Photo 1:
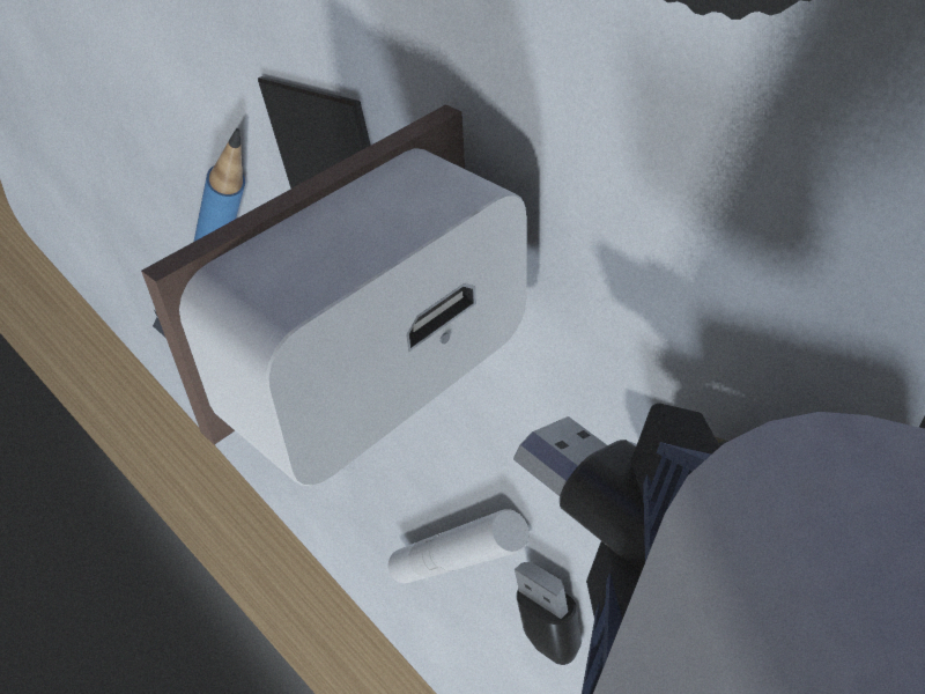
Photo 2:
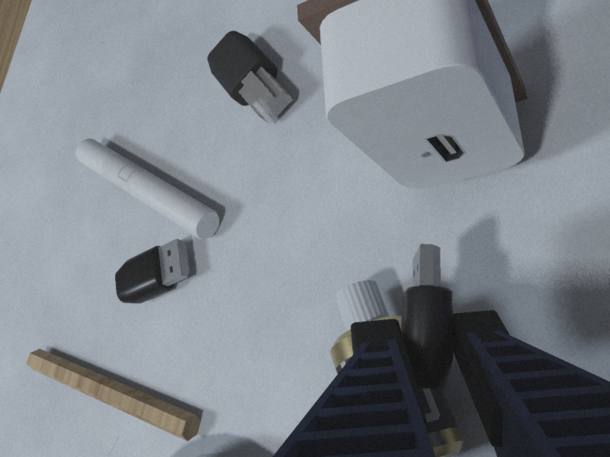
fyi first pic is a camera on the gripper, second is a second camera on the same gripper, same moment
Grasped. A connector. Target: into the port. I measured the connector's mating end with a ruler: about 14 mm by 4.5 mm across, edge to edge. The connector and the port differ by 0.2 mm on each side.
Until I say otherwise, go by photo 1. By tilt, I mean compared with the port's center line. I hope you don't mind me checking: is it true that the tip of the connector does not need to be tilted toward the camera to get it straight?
Yes
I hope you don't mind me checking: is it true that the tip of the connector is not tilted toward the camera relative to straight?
No
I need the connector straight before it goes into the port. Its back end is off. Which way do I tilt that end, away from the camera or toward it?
Toward the camera.
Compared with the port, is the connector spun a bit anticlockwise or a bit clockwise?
clockwise
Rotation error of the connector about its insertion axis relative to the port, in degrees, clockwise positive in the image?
+27
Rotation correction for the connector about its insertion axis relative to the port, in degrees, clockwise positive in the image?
-27
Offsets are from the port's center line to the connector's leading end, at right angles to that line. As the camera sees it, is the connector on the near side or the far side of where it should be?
the far side
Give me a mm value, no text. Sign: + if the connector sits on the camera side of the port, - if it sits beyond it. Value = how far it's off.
-2.8
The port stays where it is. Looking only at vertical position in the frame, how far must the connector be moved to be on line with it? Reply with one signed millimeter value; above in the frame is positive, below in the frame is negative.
+7.3 mm
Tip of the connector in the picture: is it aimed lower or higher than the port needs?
higher
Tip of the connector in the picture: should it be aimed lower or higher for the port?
lower
